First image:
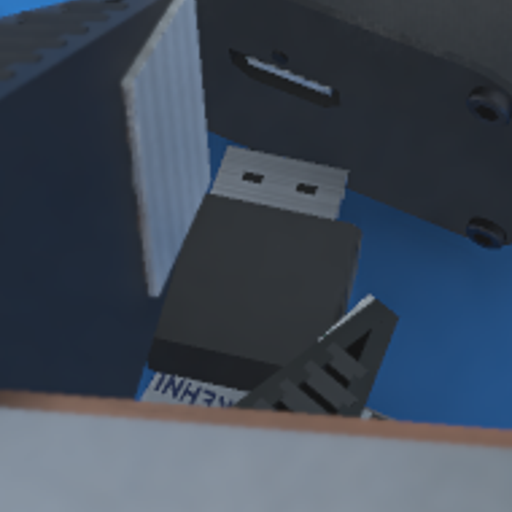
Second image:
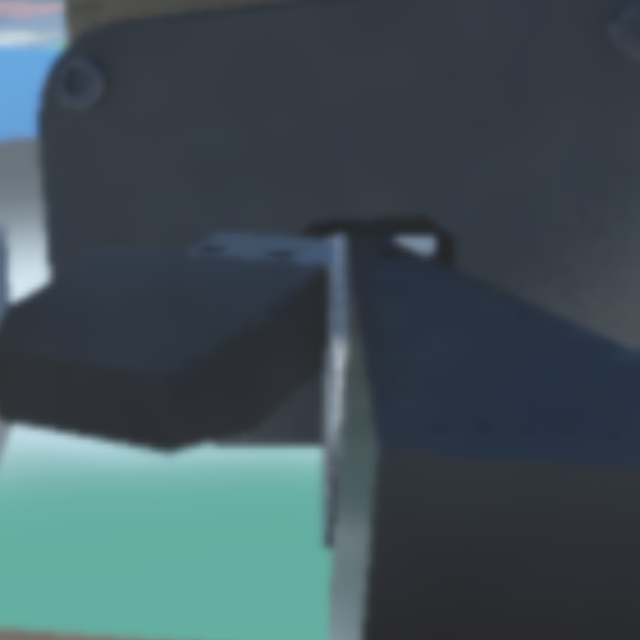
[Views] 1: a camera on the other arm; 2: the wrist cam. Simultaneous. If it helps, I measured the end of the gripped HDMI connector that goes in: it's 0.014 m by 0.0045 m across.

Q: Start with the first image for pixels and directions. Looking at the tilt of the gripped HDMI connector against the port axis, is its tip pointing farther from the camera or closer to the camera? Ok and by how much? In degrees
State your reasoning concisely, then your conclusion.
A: If it were straight, the gripped HDMI connector would be seen about 67° from end-on
It's seen about 48° from end-on
Its rear end leans 67 - 48 = 19° closer to the camera, so its tip points farther from the camera
So: 19° farther
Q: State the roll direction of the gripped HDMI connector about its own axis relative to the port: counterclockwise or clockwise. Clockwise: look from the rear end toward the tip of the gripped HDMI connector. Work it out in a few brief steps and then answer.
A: Across its tip, its midline runs from (228, 157) to (347, 182)
Matched to the port, that would run from (228, 160) to (347, 179)
So it's rolled about 4° clockwise
So: Clockwise
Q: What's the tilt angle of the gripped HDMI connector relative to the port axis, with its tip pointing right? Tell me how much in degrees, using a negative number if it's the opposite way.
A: -9
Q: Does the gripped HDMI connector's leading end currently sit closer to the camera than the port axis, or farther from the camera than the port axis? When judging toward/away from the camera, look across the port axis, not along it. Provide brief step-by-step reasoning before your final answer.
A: Tip at (287, 169), port at (285, 81)
Gap along the axis ≈ 10.5 mm
Pushed straight in, it lands at (329, 98)
Its miss has a component of 7.8 px closer to the camera
Scale that way ≈ 3.72 px/mm
Offset = 7.8 / 3.72 = 2.1 mm
So: Closer
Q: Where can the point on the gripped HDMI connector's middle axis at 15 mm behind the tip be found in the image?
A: (254, 268)
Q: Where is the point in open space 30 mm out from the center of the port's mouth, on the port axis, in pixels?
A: (157, 291)
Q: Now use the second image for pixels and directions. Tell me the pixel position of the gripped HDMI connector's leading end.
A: (274, 259)
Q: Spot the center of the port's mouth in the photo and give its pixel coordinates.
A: (369, 248)
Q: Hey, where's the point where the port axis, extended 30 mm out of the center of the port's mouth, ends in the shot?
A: (284, 278)
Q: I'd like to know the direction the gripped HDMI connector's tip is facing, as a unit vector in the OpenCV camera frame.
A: [0.58, -0.40, 0.71]
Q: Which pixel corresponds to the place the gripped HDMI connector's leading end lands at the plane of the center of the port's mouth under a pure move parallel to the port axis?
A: (304, 251)
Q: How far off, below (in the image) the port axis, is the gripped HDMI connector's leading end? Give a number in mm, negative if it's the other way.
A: 0.4
